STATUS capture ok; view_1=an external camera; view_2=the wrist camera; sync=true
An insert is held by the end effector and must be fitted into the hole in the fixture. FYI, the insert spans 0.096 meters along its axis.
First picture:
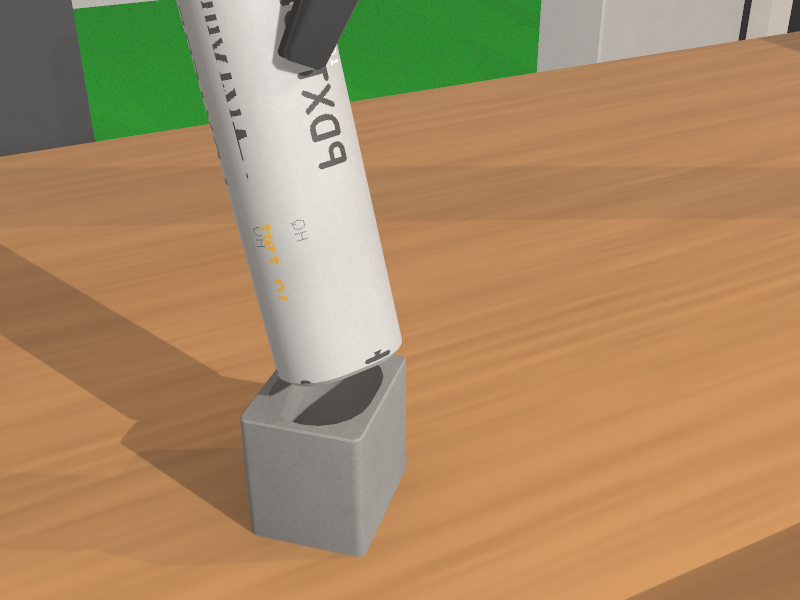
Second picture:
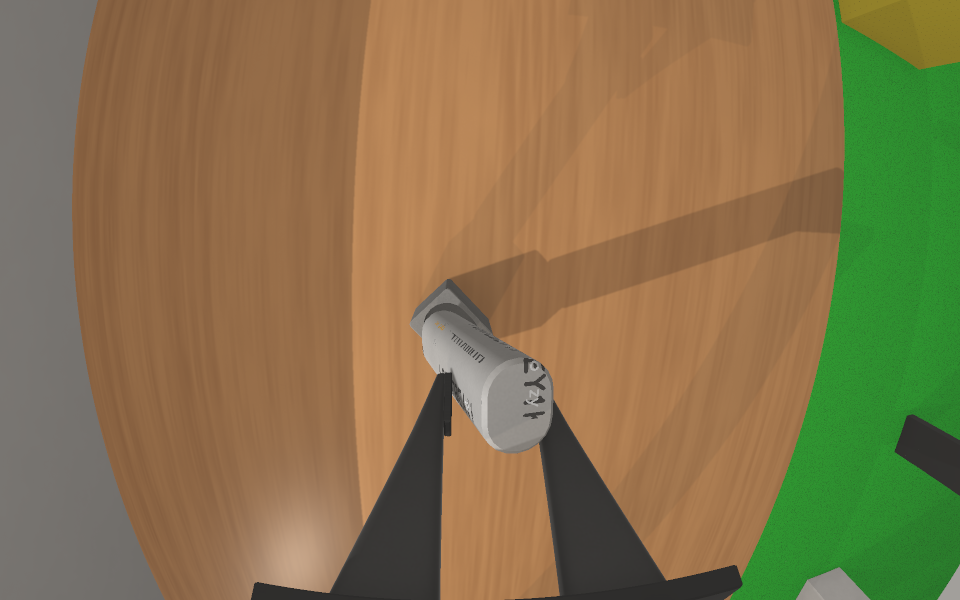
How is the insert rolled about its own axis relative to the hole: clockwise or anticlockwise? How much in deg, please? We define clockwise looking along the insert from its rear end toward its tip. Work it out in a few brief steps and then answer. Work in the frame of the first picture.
Across its tip, its midline runs from (288, 381) to (391, 340)
Matched to the hole, that would run from (319, 387) to (361, 336)
So it's rolled about 43° clockwise
Final answer: clockwise, 43°
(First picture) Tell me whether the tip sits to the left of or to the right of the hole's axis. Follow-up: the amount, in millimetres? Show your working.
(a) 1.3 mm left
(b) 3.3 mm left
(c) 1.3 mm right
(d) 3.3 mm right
Tip at (341, 360), hole at (326, 385)
Gap along the axis ≈ 7.7 mm
Pushed straight in, it lands at (342, 392)
Its miss has a component of 15.7 px to the right
Scale that way ≈ 4.81 px/mm
Offset = 15.7 / 4.81 = 3.3 mm
Final answer: d
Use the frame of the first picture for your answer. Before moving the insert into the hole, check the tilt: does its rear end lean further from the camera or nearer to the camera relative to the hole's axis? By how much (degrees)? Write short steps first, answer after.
If it were straight, the insert would be seen about 58° from end-on
It's seen about 68° from end-on
Its rear end leans 68 - 58 = 10° further from the camera, so its tip points nearer to the camera
Final answer: further, 10°
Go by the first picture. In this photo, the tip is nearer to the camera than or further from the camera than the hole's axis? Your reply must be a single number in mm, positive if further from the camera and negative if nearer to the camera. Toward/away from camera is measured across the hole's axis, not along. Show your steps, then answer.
The first picture: tip at (341, 360), hole at (326, 385)
The second picture: tip at (443, 338), hole at (451, 330)
Let g be the gap along the axis, d the offset away from the first picture's camera, and s the offset to the right in the first picture
s ≈ 3.3 mm
In the first picture it looks 4.9 mm out along the axis: 0.83 g + 0.56 d - 0.01 s = 4.9
In the second picture it looks -3.7 mm across the axis (right is positive): 0.92 d - 0.39 s = -3.7
Solving: g = 7.7 mm, d = -2.6 mm
Final answer: -2.6
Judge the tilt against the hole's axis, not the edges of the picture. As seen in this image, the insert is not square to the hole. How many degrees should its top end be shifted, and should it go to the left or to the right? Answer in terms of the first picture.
10 degrees, to the right
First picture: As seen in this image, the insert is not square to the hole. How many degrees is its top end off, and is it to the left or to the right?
10 degrees, to the left
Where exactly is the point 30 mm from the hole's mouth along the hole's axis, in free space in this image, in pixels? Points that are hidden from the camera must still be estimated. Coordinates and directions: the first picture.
(320, 257)
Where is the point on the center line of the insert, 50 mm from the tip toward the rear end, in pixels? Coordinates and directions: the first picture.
(282, 118)
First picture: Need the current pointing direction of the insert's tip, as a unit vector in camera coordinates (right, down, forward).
[0.20, 0.92, 0.33]
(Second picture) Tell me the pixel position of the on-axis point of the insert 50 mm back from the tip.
(472, 365)
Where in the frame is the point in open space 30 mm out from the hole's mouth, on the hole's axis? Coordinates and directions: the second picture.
(450, 350)
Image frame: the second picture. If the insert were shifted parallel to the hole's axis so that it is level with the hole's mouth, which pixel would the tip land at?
(443, 334)
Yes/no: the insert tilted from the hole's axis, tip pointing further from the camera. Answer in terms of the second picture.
yes
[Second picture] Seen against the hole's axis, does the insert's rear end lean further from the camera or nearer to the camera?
nearer
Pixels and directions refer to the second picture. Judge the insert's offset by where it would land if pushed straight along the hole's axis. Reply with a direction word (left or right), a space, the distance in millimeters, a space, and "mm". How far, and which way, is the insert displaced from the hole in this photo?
left 3.6 mm
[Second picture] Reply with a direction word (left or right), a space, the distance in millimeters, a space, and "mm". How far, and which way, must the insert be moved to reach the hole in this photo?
right 3.6 mm
